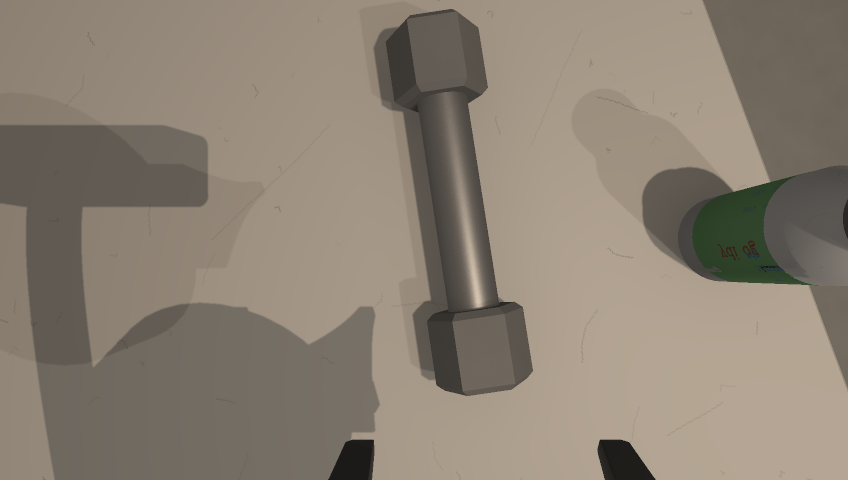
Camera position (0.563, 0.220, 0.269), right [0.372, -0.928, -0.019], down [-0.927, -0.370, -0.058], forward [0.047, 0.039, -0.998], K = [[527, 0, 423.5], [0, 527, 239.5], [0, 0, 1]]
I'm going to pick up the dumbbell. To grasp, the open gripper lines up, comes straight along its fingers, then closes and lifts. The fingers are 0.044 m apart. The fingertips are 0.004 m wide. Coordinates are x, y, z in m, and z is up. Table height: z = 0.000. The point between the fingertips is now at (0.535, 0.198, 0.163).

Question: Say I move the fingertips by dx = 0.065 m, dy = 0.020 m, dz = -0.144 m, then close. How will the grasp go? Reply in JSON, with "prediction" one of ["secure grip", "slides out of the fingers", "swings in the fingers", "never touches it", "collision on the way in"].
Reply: {"prediction": "secure grip"}

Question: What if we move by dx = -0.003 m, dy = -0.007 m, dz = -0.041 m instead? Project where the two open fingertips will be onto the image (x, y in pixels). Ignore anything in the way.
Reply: (409, 414) and (571, 414)
